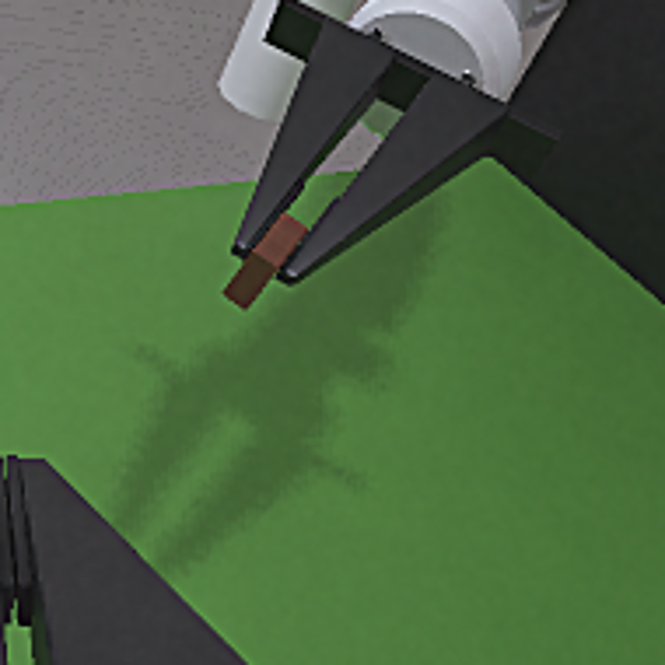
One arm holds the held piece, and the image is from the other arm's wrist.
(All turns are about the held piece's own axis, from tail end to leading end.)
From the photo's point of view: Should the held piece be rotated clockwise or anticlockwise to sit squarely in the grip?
Anticlockwise
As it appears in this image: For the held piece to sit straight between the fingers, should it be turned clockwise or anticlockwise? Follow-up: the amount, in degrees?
Anticlockwise, 9 degrees
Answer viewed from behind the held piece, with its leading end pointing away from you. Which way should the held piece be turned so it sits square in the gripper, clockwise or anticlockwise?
Clockwise
